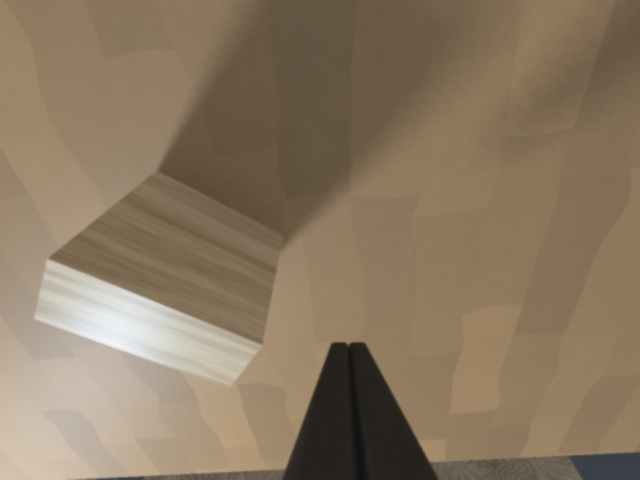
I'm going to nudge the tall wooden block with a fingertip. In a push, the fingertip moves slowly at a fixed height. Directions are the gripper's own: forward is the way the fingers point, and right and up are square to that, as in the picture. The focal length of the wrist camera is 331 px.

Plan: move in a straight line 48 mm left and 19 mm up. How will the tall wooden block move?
It slides along with almost no turn.

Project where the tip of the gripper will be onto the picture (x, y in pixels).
[210, 314]

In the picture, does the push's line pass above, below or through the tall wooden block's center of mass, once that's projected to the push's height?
Through it

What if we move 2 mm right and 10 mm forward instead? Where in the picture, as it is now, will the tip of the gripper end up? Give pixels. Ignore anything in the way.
[352, 332]
